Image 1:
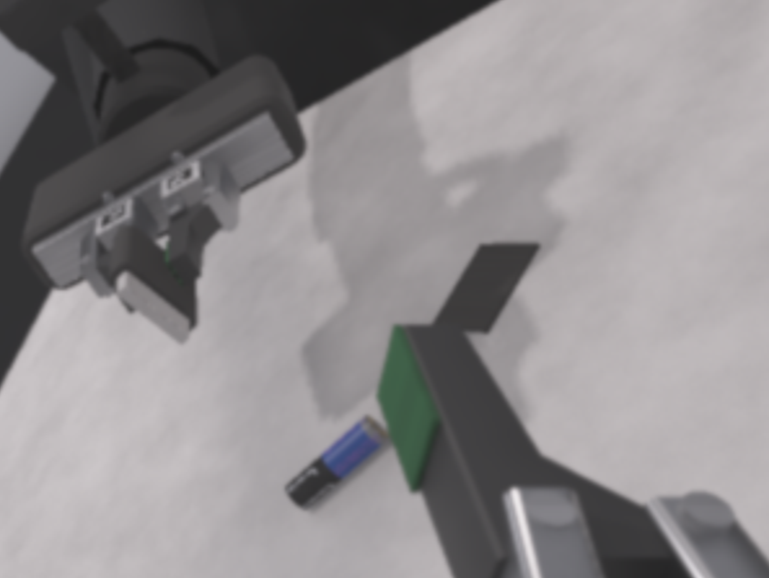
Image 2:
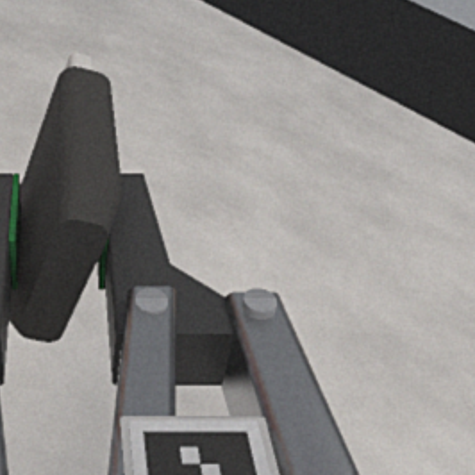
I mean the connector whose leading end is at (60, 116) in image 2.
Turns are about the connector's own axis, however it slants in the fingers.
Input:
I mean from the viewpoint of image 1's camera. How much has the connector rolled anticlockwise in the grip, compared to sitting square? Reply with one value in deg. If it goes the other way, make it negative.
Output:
+16.8

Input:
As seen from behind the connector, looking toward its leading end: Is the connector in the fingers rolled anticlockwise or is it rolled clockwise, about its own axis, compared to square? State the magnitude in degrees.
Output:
16.8 deg clockwise

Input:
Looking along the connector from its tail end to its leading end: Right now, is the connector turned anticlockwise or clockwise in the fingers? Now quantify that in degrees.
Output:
16.8 deg clockwise
